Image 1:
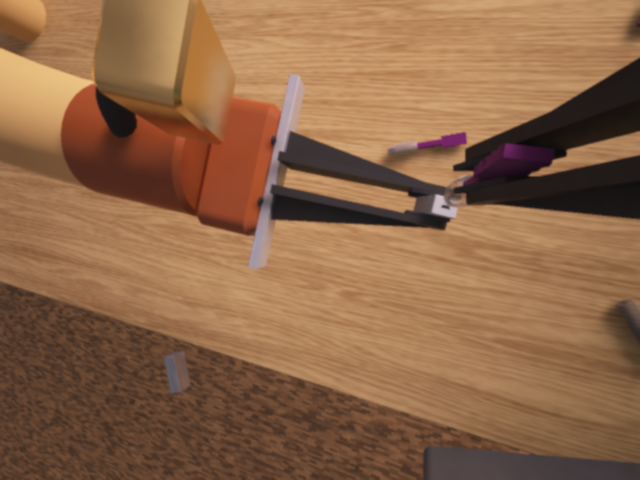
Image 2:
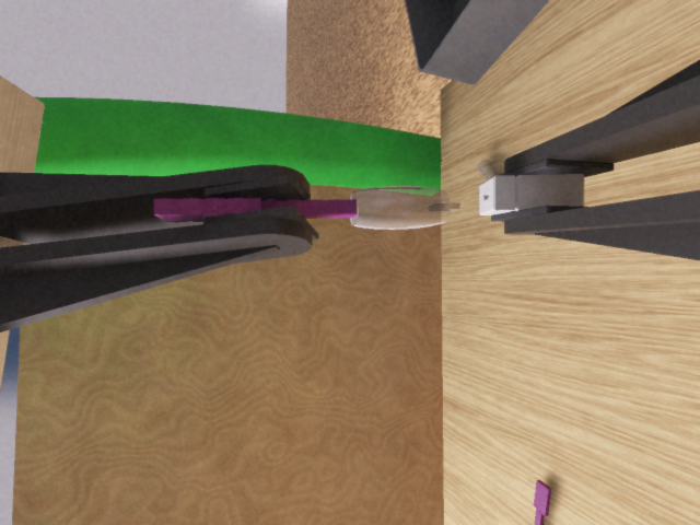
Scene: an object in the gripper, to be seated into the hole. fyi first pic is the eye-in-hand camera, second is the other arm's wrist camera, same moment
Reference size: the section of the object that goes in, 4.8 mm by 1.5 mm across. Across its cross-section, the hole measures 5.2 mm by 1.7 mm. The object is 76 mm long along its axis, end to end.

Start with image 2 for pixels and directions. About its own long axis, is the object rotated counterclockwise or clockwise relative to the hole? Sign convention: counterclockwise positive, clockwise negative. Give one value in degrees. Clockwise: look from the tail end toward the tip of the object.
3
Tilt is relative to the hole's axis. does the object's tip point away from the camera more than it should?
yes
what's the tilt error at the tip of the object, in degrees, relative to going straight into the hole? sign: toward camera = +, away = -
-17°
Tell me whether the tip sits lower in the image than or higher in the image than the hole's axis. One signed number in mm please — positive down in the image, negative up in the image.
2.8
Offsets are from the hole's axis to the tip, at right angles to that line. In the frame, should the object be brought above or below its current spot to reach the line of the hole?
Above
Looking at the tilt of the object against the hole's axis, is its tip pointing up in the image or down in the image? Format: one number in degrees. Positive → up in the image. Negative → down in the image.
0
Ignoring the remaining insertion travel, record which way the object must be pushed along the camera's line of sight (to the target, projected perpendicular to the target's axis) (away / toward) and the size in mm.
Away, 2.7 mm
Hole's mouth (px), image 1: [445, 206]
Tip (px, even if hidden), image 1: [452, 198]
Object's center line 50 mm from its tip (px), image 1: [490, 176]
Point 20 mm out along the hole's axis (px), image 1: [468, 206]
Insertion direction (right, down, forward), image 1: [-0.12, -0.08, 0.99]
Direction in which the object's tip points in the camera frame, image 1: [0.16, 0.02, 0.99]
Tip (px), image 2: [456, 207]
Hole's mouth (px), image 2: [486, 196]
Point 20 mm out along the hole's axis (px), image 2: [415, 198]
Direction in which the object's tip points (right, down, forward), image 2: [0.97, -0.05, 0.24]
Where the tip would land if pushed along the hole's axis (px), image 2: [488, 206]
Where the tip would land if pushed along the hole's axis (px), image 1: [442, 199]
